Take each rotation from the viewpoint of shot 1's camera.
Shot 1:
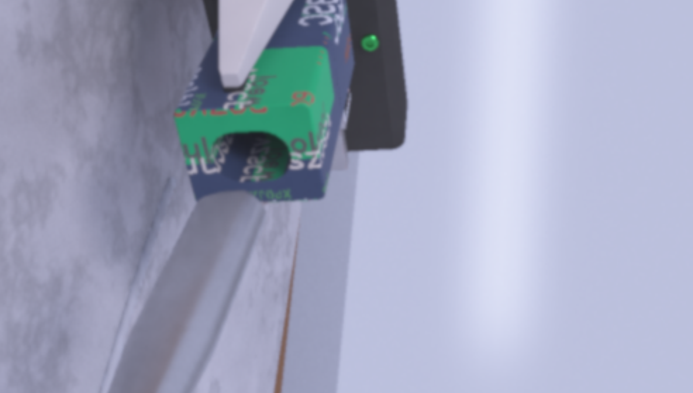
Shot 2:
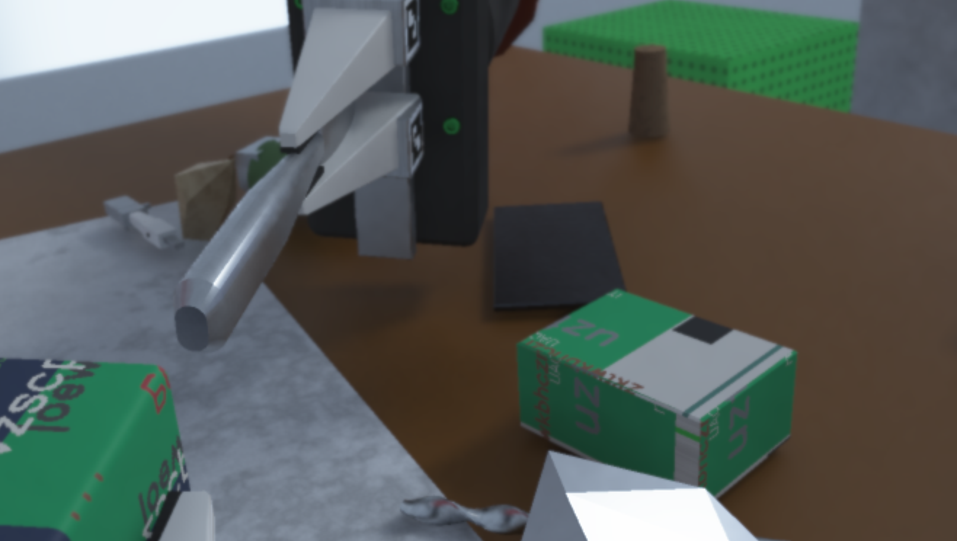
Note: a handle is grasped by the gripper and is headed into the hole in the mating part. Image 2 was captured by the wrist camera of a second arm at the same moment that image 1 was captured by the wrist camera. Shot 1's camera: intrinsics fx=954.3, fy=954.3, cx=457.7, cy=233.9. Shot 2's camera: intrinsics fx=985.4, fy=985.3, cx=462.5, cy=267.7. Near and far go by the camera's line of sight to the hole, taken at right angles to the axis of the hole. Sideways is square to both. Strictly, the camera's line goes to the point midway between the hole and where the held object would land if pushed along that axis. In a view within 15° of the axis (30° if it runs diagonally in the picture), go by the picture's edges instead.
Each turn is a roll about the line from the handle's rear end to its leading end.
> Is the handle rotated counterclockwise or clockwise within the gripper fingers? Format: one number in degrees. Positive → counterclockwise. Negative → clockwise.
3
